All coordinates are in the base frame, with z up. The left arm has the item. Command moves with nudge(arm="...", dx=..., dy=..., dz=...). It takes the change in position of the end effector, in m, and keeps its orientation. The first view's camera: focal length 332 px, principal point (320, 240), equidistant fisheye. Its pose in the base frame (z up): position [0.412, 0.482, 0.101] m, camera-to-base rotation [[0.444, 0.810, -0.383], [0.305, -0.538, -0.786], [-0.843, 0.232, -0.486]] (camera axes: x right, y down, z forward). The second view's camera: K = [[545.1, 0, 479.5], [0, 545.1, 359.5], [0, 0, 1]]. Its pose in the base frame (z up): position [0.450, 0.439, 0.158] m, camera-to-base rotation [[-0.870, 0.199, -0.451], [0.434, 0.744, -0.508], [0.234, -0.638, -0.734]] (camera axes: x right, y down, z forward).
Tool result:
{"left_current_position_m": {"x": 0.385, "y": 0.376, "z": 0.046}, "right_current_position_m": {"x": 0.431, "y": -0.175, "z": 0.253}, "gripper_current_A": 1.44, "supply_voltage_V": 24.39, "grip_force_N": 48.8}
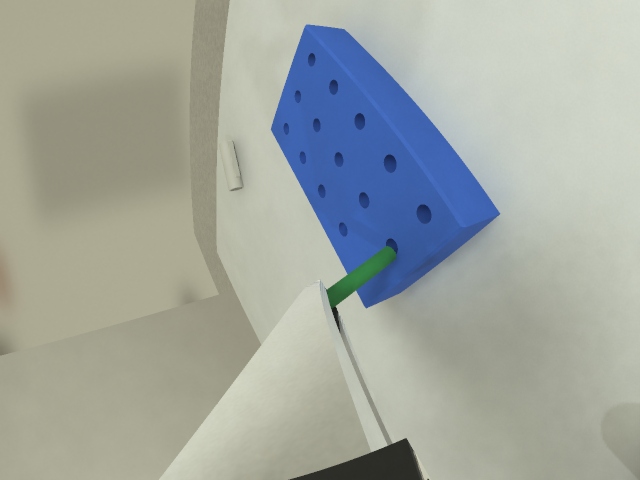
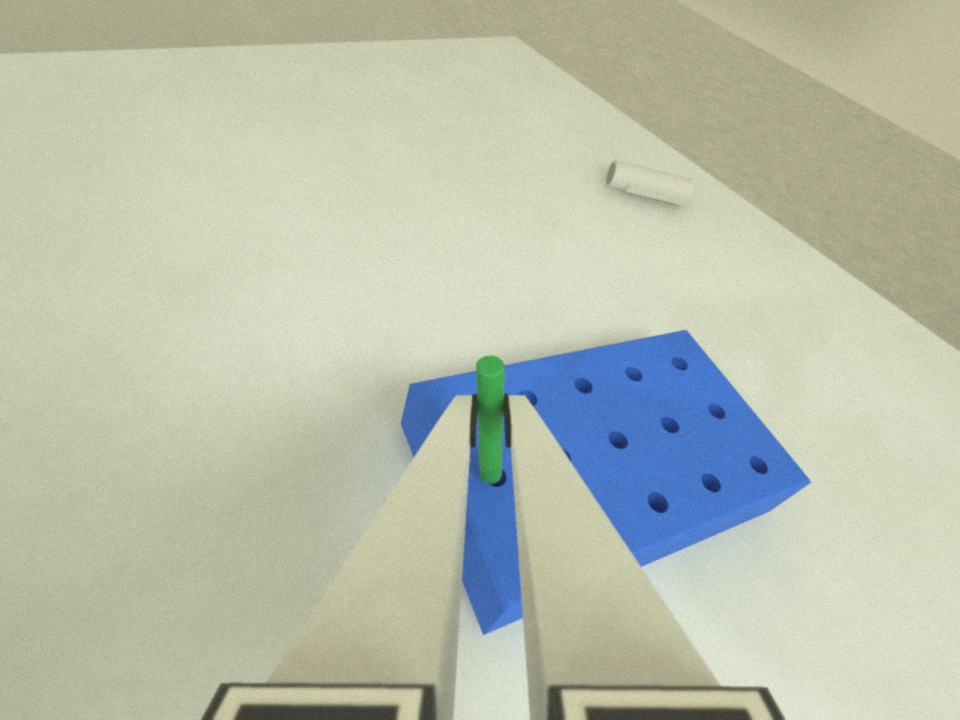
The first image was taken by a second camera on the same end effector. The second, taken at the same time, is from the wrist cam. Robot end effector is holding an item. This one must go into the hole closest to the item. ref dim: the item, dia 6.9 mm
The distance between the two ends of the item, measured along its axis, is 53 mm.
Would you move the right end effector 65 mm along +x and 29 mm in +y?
nudge(arm="right", dx=0.065, dy=0.029, dz=0.000)
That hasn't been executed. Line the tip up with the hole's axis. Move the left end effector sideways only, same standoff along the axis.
nudge(arm="left", dx=-0.002, dy=0.000, dz=0.000)
